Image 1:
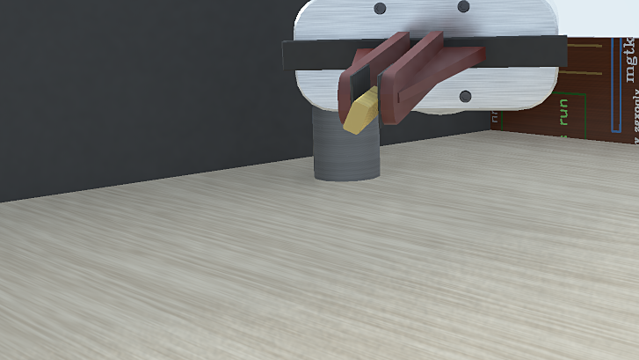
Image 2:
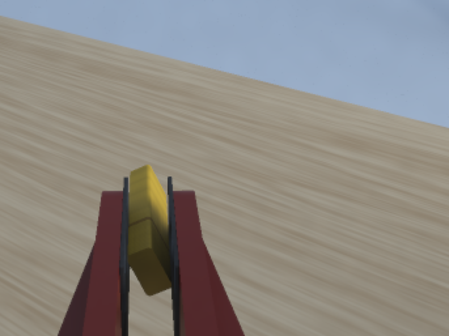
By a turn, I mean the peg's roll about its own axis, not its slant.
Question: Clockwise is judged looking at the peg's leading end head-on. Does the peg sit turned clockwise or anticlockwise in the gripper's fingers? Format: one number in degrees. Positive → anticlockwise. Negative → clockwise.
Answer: -24.7
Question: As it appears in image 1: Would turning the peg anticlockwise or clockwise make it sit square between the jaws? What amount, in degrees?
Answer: Anticlockwise, 24.7 degrees
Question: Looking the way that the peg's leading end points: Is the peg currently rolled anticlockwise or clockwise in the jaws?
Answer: Anticlockwise
